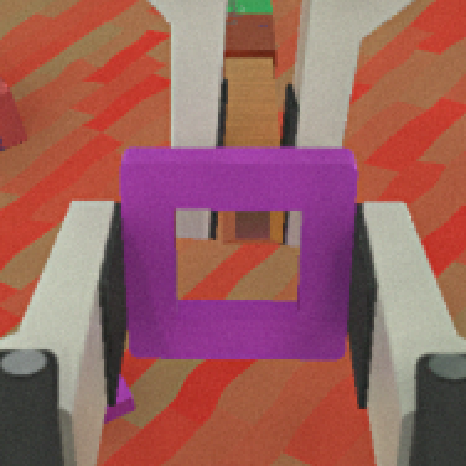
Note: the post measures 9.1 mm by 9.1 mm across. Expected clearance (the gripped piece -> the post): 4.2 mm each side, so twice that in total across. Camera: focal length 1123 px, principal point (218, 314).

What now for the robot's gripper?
It's lined up and straight, so slide it straight on.
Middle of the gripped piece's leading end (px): (237, 248)
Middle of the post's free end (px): (253, 223)
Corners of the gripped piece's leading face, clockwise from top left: (122, 145), (355, 147), (342, 340), (132, 338)
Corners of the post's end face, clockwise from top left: (235, 208), (270, 208), (269, 238), (235, 238)
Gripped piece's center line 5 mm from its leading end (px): (237, 265)
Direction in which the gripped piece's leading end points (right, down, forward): [0.02, -0.54, 0.84]
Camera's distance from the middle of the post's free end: 16.6 cm
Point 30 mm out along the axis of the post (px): (256, 337)
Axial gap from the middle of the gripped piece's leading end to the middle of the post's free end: 7 mm
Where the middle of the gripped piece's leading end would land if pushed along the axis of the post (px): (237, 223)
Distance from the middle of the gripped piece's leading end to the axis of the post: 2 mm
